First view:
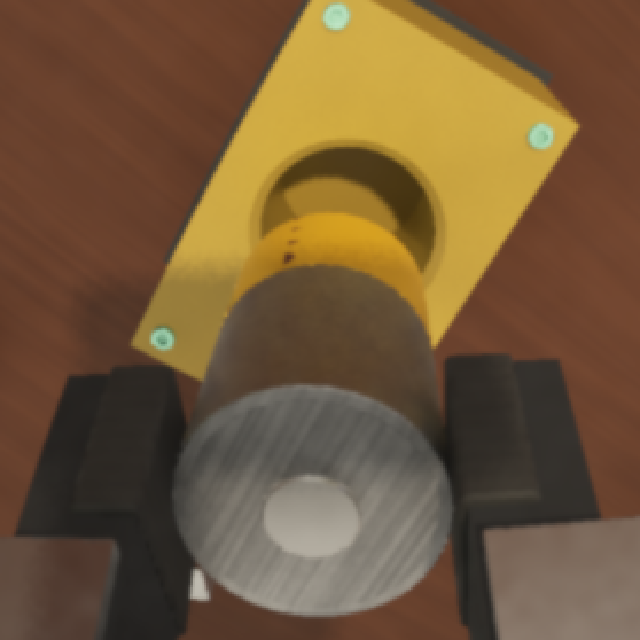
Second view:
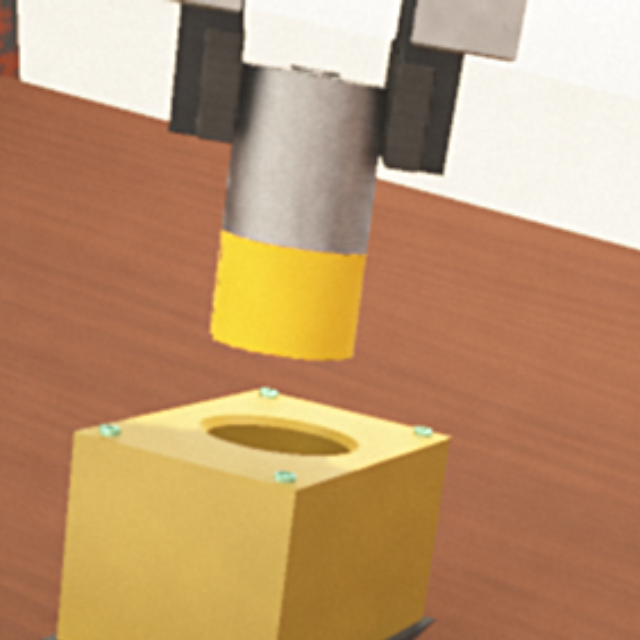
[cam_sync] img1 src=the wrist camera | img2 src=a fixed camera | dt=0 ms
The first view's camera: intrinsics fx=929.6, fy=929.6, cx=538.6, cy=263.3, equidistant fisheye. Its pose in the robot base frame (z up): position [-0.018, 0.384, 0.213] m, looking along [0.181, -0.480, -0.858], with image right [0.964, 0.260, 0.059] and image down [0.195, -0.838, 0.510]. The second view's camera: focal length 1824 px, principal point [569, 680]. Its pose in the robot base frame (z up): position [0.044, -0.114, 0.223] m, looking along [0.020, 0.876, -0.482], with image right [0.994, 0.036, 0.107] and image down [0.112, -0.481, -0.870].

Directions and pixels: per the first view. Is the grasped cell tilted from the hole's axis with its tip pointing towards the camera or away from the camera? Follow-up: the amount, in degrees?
1° away
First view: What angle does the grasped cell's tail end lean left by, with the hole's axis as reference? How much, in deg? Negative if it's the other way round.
0
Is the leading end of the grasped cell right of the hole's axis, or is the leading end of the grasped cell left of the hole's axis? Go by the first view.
Left
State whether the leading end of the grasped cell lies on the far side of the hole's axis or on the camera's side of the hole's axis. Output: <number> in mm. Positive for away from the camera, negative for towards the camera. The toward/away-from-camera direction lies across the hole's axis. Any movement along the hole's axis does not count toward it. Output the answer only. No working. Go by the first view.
5
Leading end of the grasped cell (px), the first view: [330, 303]
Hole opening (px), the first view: [347, 235]
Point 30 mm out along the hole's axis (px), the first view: [341, 298]
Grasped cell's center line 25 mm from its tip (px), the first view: [323, 369]
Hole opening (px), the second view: [279, 434]
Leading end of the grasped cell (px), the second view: [281, 345]
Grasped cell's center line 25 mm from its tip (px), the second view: [295, 237]
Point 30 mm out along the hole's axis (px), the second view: [295, 309]
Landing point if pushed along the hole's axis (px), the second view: [270, 437]
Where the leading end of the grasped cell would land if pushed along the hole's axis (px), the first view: [336, 256]
